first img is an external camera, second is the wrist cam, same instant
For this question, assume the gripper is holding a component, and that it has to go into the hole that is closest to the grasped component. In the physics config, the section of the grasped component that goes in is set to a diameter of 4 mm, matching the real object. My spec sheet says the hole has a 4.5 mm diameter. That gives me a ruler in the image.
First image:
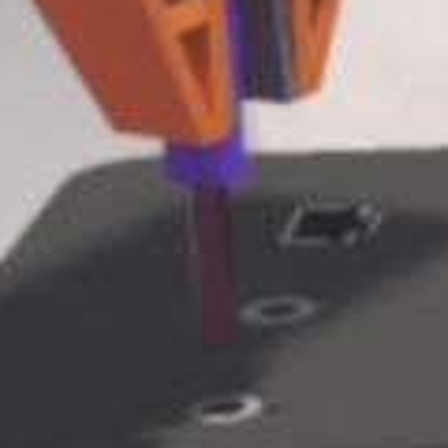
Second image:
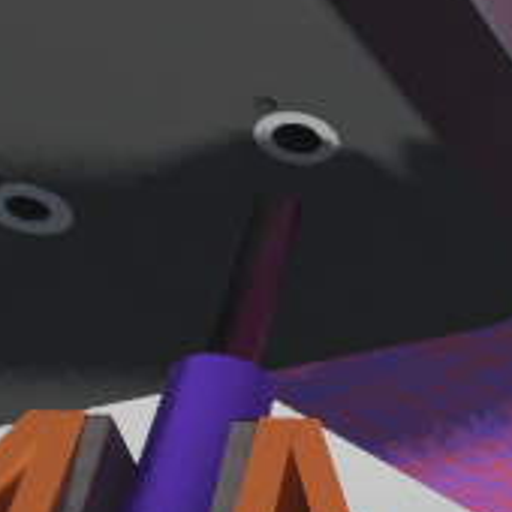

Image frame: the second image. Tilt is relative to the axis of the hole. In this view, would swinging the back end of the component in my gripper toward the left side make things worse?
Yes

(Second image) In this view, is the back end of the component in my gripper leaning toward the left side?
Yes
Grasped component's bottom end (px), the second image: [280, 200]
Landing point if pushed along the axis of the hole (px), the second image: [297, 133]
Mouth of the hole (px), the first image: [224, 409]

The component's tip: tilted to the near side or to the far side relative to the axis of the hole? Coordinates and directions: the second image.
Far side

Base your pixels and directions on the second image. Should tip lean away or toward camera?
toward
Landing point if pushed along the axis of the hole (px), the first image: [229, 410]
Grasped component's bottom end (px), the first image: [218, 342]
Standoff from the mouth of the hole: 8 mm
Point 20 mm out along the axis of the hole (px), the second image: [249, 333]
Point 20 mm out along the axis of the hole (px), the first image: [195, 225]
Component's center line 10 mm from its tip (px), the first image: [211, 249]
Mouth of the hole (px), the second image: [296, 138]
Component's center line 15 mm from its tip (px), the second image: [233, 349]

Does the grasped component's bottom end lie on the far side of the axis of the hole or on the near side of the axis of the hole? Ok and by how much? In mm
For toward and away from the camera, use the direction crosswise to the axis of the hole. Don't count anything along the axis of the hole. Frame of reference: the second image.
1 mm to the near side

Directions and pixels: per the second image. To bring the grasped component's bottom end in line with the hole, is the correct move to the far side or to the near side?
Far side
